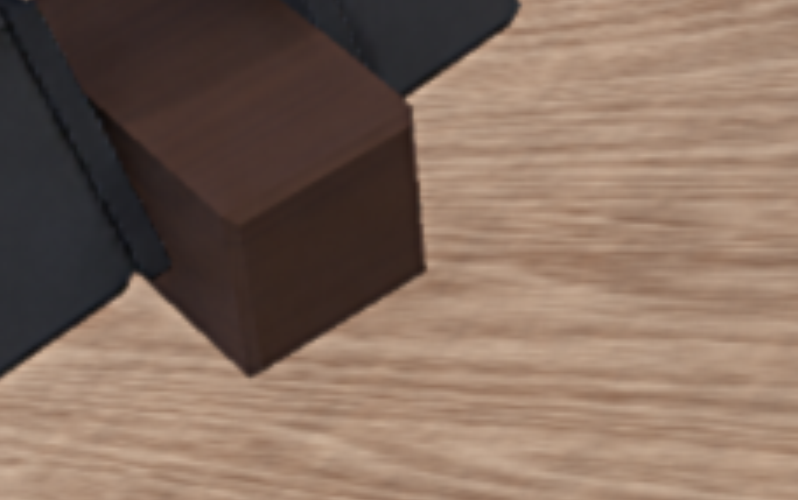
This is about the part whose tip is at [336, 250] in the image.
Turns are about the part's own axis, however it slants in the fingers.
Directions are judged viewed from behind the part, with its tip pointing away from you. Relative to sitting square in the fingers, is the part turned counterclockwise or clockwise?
Counterclockwise

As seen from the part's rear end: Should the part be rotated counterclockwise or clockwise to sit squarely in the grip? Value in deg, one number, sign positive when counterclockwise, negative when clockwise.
-6

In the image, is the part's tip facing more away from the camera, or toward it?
Toward
